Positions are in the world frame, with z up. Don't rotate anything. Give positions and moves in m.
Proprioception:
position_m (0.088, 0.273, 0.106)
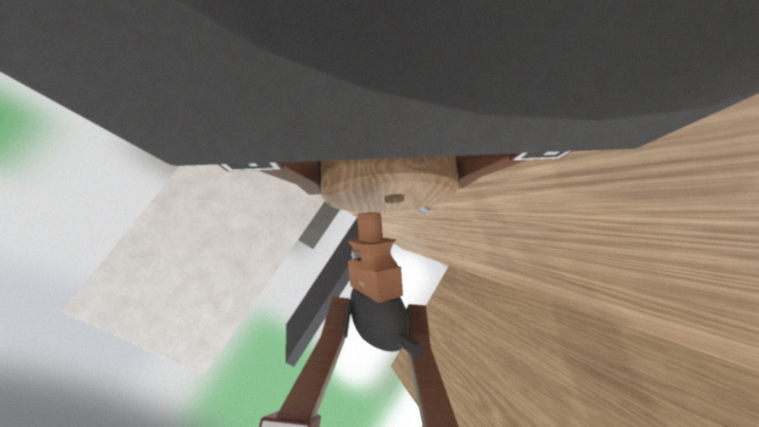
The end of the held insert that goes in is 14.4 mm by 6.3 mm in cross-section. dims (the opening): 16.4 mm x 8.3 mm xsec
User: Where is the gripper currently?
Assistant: (0.088, 0.273, 0.106)
